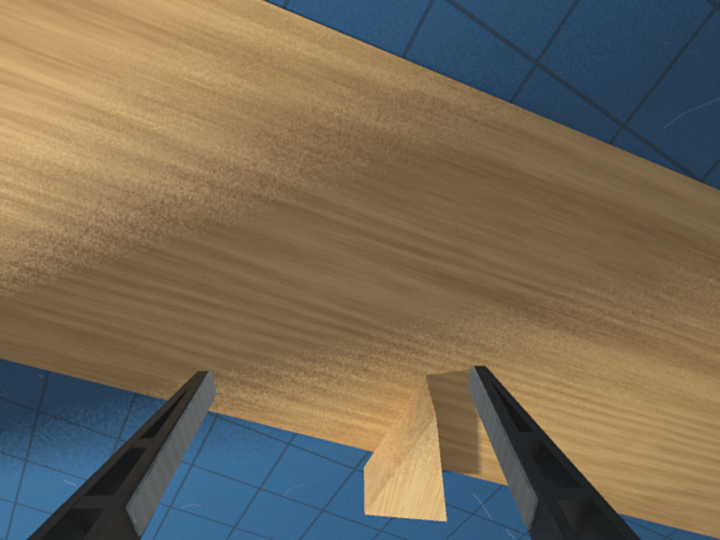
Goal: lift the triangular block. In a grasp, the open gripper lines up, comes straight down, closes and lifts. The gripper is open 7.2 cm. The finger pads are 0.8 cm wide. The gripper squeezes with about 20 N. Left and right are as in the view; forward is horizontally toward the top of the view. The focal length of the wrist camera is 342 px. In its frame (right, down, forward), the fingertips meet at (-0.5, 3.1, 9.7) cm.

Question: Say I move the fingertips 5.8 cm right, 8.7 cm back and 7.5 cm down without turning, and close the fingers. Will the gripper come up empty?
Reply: No
